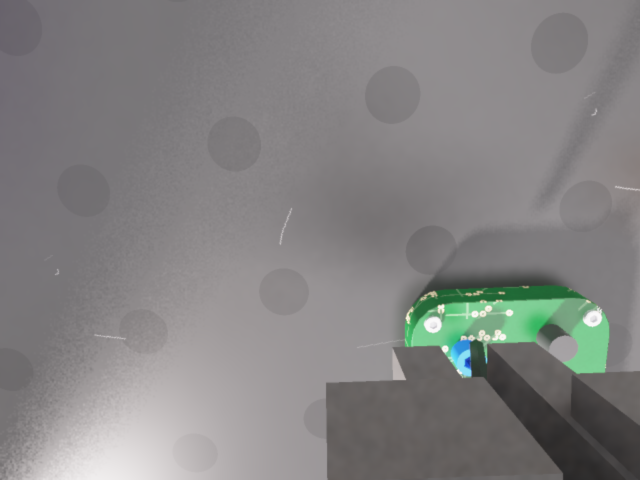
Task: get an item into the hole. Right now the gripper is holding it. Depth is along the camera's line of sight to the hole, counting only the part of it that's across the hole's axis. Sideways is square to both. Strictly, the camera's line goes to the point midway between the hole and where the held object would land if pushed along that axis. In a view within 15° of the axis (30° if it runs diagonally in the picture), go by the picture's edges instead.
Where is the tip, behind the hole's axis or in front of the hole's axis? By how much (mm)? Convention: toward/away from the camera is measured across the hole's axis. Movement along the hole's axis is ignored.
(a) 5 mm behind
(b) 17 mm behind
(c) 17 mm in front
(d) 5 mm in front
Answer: d

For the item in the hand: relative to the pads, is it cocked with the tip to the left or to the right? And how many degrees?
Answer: right, 17°

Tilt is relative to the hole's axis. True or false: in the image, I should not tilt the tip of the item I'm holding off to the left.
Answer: False

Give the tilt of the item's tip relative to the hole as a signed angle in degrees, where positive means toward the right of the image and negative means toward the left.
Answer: +7°

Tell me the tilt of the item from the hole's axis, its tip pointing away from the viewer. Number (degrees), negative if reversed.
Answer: 21

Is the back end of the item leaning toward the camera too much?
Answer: Yes
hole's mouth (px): (471, 362)
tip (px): (476, 345)
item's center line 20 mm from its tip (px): (478, 368)
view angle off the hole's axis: 34°
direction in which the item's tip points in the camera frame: [0.30, -0.01, 0.95]
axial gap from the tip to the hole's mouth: 3 mm
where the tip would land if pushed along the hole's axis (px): (472, 340)
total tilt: 22°
